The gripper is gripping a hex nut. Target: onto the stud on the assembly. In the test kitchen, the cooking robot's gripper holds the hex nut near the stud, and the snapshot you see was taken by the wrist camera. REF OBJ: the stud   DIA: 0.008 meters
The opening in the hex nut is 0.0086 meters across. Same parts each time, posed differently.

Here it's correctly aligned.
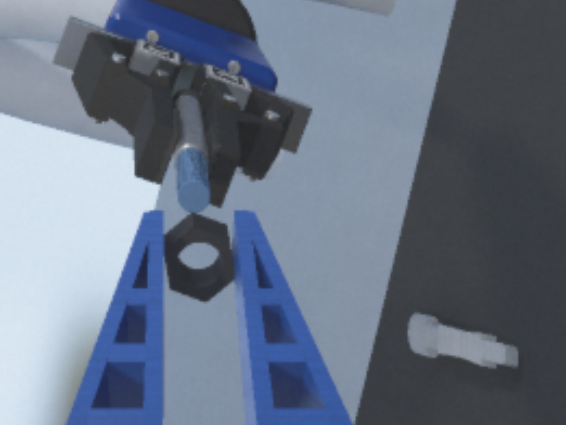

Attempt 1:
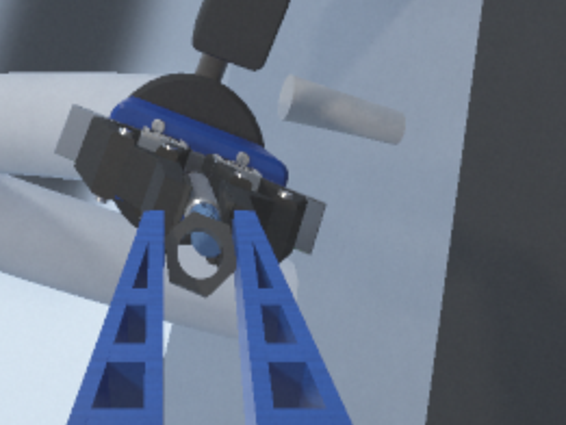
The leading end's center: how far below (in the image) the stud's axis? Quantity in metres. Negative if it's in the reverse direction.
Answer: -0.0009
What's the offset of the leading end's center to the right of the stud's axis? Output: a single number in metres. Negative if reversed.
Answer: -0.0032
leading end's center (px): (198, 255)

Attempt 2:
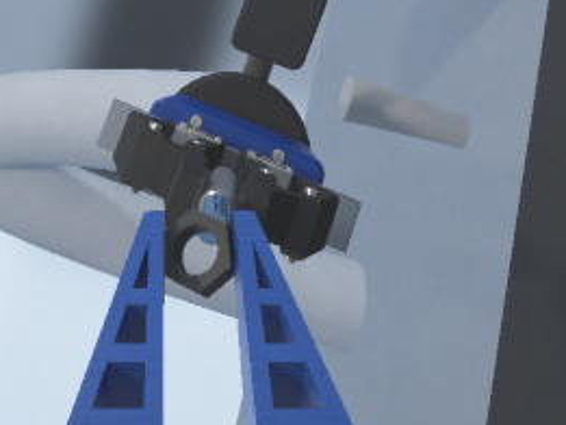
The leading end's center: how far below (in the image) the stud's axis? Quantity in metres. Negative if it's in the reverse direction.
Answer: -0.0003
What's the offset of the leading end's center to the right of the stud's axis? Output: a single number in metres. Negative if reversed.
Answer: 0.0000
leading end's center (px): (204, 256)

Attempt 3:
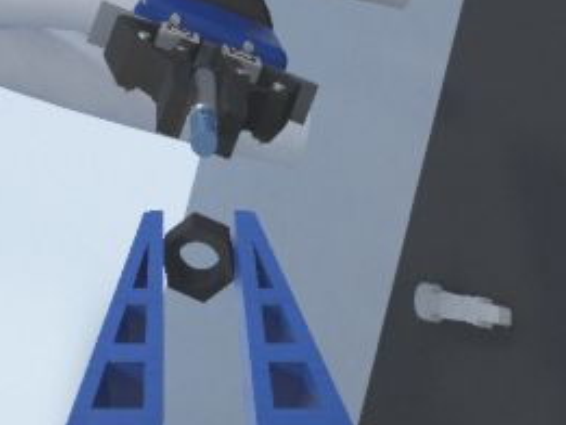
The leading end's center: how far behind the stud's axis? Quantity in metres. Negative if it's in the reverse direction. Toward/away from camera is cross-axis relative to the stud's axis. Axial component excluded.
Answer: 0.0010
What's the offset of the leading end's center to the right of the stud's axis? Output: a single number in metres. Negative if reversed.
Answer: -0.0008
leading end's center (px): (200, 247)

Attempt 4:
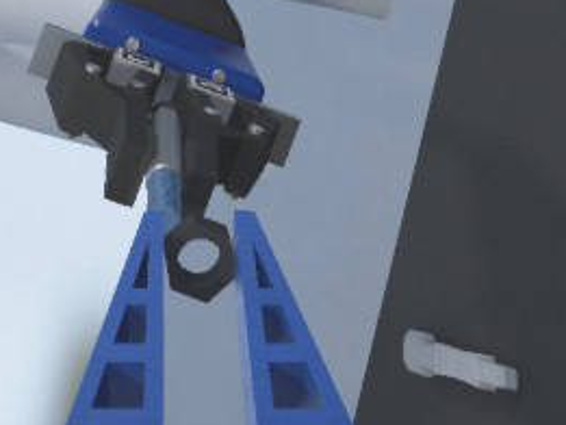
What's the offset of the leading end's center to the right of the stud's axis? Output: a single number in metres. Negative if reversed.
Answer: 0.0069
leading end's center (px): (197, 249)

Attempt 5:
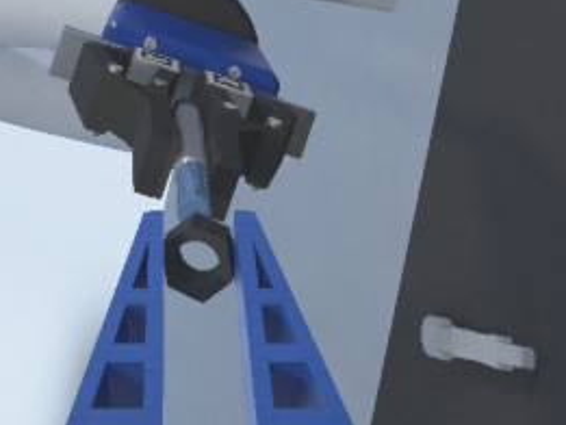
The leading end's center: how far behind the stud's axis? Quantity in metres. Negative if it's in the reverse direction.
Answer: -0.0010
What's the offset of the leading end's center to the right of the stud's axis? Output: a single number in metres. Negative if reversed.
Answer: 0.0009
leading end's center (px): (201, 248)

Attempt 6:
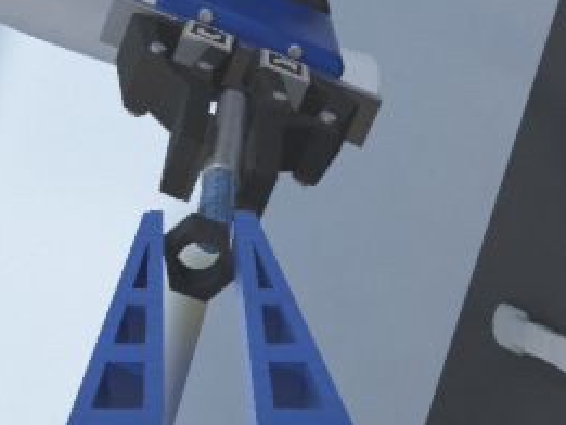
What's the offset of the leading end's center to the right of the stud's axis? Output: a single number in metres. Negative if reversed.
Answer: -0.0022
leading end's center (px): (198, 247)

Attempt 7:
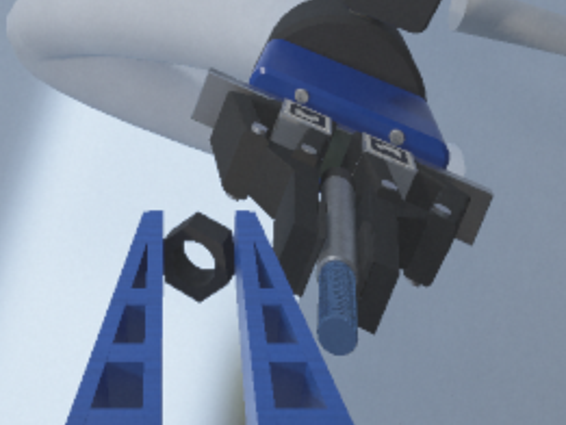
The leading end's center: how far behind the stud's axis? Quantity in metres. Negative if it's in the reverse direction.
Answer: -0.0103
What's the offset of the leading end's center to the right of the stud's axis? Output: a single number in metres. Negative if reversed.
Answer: -0.0279
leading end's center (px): (204, 247)
